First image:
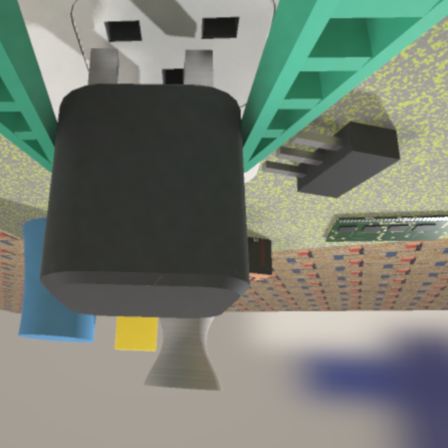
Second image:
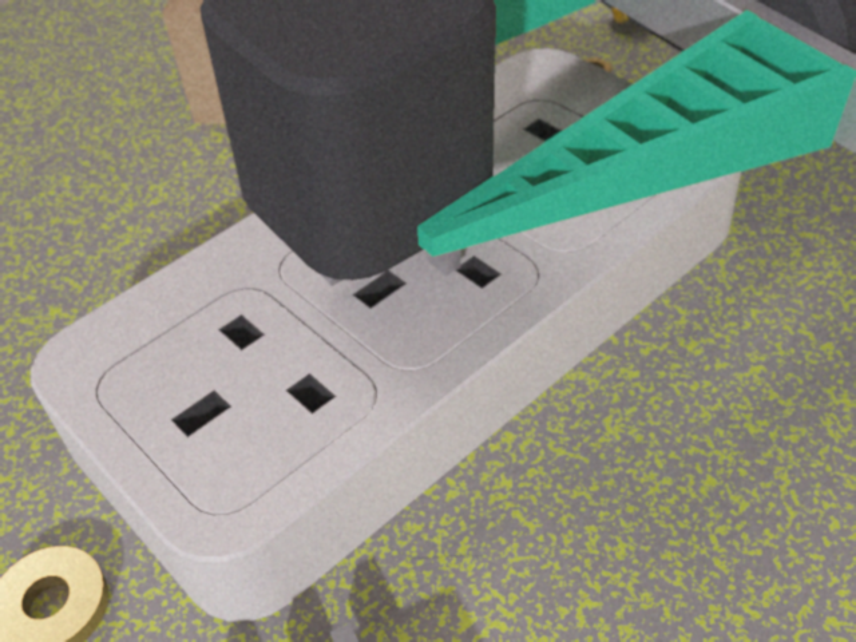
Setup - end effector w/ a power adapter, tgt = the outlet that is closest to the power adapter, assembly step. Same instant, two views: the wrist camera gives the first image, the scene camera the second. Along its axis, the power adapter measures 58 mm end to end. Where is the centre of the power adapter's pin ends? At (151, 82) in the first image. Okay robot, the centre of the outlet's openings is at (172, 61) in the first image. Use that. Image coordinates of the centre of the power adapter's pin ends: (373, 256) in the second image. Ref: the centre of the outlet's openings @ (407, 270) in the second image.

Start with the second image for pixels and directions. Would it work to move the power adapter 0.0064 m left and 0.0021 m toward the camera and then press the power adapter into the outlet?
No. That move goes the wrong way. Turn the power adapter 5 degrees counterclockwise, as seen from its rear end. Shift the power adapter 0.0064 m right and 0.0021 m toward the camera. Then push it straight in.
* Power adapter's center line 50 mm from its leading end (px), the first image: (145, 267)
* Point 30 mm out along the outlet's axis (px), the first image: (166, 167)
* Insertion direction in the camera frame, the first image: [0.07, -0.95, 0.29]
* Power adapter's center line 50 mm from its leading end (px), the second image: (350, 41)
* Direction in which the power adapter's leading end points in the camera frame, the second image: [0.04, 0.66, 0.75]
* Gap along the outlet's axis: 0.0030 m
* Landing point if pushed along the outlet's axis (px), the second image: (375, 267)
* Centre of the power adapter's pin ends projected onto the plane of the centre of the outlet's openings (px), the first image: (152, 72)
